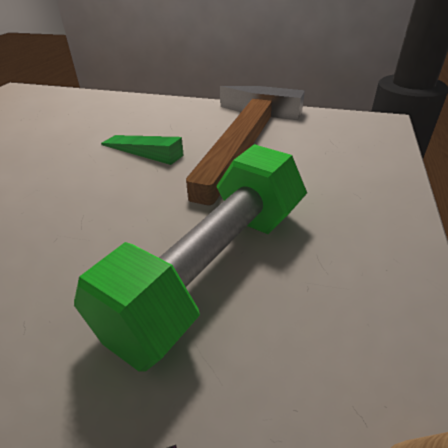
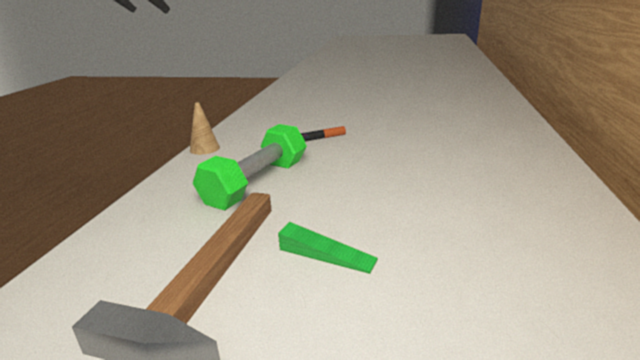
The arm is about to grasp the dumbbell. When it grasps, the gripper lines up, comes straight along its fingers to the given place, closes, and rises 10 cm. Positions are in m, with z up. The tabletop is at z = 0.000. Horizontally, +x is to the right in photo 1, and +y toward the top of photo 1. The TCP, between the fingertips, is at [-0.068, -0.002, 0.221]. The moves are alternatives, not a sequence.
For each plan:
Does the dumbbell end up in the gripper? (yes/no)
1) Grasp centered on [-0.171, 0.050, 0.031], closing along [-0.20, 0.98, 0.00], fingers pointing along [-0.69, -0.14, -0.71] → no
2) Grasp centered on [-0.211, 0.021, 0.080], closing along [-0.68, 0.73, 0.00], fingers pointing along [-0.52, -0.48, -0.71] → no
